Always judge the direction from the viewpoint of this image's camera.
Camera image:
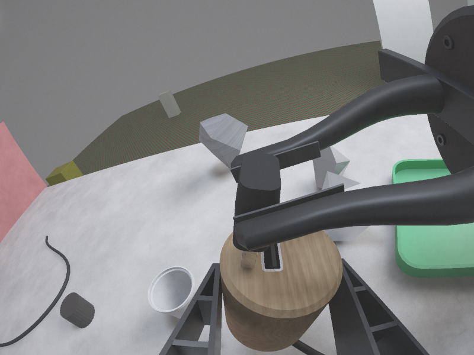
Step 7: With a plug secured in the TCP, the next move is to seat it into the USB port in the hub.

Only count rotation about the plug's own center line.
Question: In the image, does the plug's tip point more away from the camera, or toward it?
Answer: away
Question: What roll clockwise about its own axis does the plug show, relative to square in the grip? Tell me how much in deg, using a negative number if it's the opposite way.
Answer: +8
